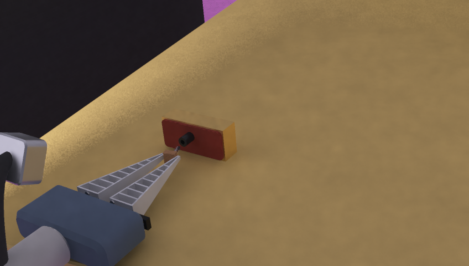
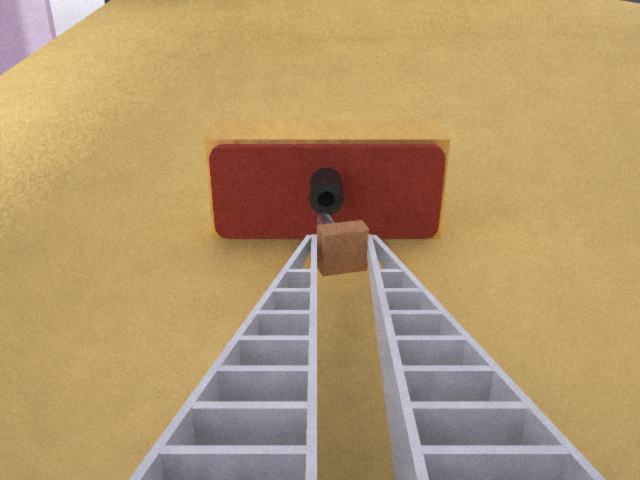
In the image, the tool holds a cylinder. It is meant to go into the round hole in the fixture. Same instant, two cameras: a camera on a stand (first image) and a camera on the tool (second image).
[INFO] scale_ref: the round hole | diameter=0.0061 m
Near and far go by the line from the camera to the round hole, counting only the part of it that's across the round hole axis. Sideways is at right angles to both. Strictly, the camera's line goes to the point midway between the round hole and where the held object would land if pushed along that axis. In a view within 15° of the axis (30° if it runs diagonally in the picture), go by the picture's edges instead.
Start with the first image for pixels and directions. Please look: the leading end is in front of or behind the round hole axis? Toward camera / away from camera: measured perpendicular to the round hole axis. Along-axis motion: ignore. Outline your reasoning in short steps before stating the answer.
The first image: leading end at [179, 147], round hole at [182, 142]
The second image: leading end at [321, 216], round hole at [326, 199]
Let g be the gap along the axis, d the offset away from the first image's camera, and s the offset downward in the first image
s ≈ 2.3 mm
In the first image it looks 6.5 mm out along the axis: 0.74 g + 0.67 d = 6.5
In the second image it looks -1.8 mm across the axis (right is positive): -0.79 d + 0.61 s = -1.8
Solving: g = 5.1 mm, d = 4.1 mm
Answer: behind
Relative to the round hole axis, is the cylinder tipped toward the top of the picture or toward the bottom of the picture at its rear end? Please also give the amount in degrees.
9° down
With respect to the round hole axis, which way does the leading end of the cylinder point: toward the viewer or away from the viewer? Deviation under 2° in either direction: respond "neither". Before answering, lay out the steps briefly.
If it were straight, the cylinder would be seen about 49° from end-on
It's seen about 38° from end-on
Its rear end leans 49 - 38 = 11° toward the viewer, so its leading end points away from the viewer
Answer: away
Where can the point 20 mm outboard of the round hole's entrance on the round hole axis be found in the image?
[172, 149]
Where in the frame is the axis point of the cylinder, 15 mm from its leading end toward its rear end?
[174, 153]
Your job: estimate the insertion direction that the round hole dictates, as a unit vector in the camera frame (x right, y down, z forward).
[0.54, -0.43, 0.73]
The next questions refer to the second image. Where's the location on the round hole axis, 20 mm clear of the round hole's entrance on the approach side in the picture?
[327, 223]
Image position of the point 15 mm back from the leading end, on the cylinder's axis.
[333, 235]
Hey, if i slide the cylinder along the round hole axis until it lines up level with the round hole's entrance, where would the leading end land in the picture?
[321, 210]
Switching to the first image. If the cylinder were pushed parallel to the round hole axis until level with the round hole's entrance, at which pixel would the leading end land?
[181, 145]
